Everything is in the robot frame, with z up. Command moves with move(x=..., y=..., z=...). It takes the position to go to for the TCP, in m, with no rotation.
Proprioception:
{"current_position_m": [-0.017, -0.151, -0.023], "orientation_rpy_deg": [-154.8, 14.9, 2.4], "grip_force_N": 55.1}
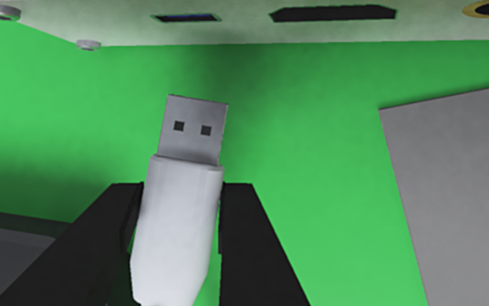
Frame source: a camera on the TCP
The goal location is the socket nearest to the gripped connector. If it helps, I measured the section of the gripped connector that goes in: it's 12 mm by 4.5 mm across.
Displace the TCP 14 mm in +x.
move(x=-0.003, y=-0.151, z=-0.023)
